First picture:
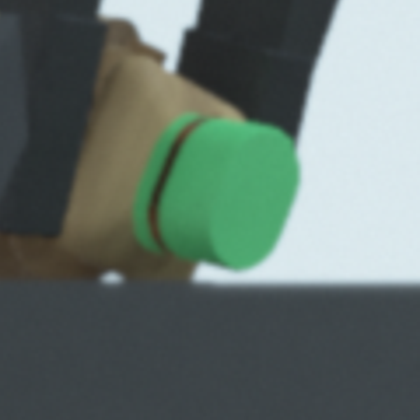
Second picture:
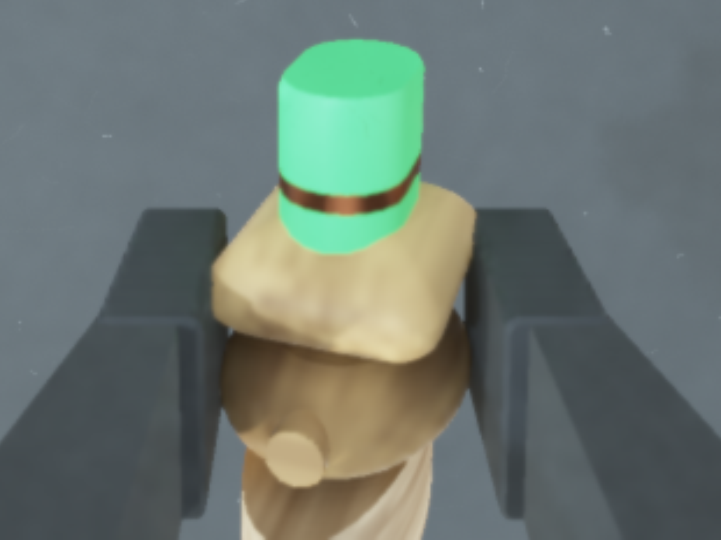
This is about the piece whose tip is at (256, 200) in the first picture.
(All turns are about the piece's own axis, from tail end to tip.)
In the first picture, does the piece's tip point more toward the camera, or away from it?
Toward

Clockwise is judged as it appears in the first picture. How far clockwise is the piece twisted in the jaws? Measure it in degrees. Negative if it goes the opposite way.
17

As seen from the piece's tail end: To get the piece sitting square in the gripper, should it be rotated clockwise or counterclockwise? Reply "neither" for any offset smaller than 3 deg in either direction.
Clockwise

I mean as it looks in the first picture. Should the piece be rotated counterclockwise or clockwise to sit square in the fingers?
Counterclockwise
